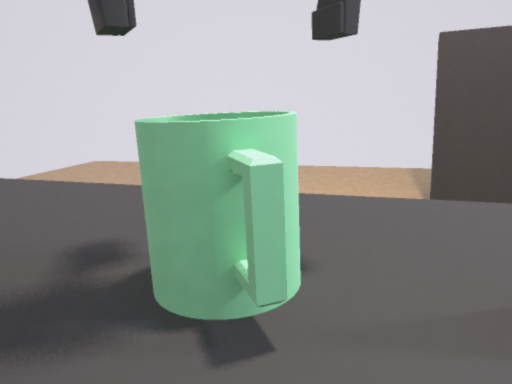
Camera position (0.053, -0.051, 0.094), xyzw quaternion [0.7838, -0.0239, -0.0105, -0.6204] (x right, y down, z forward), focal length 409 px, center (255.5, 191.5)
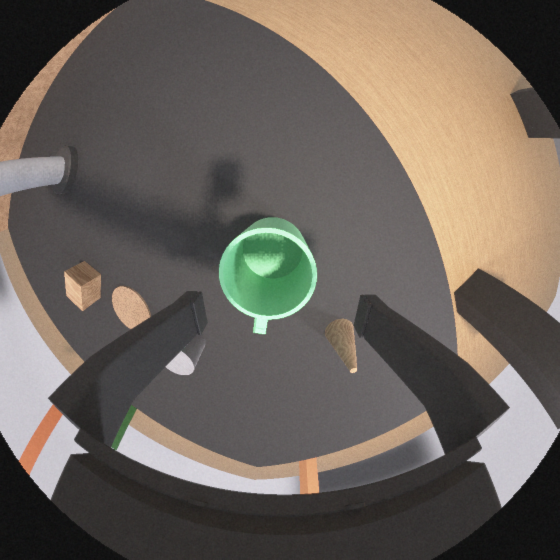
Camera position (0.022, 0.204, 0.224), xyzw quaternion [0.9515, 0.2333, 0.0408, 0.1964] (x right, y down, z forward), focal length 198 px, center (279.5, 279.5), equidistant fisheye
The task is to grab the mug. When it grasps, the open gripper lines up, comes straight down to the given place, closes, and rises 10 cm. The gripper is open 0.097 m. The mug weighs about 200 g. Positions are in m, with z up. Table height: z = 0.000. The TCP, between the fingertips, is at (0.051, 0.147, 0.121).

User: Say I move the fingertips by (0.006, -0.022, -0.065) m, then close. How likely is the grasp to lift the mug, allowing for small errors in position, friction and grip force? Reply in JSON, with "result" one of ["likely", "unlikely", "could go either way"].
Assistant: {"result": "could go either way"}

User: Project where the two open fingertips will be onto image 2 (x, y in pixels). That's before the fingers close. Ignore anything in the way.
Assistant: (226, 292) and (326, 294)

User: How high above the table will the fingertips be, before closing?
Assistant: 0.057 m
